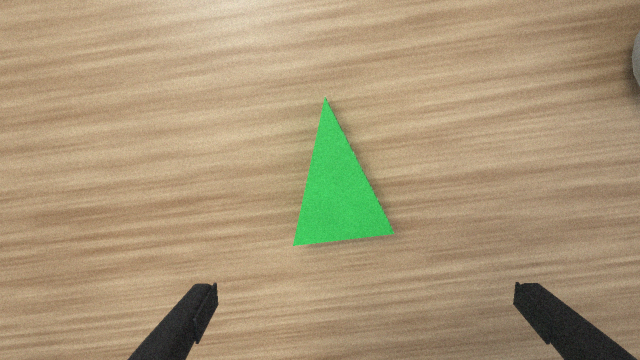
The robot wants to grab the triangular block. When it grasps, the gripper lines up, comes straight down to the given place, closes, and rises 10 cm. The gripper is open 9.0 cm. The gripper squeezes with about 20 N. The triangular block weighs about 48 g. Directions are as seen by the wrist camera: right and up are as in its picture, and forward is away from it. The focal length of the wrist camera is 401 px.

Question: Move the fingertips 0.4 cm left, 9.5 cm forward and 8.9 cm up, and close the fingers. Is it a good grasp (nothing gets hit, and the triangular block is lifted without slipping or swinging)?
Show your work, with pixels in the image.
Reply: Open fingertips: [254, 80] and [420, 78]
Their height above the table: 0.8 cm
Way in: clear.
Between the pads: nothing. They close 0.5 cm to the side of it.
Answer: No.

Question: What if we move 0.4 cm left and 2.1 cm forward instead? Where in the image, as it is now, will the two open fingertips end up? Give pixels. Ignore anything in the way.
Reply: [221, 277] and [475, 276]

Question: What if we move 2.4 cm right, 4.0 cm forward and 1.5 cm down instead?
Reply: [302, 302] and [525, 302]

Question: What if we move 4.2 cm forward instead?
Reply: [243, 264] and [463, 263]

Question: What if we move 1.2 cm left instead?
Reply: [179, 293] and [475, 292]

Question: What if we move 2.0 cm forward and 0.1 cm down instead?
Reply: [232, 281] and [487, 280]

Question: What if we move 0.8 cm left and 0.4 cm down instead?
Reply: [191, 305] and [487, 304]
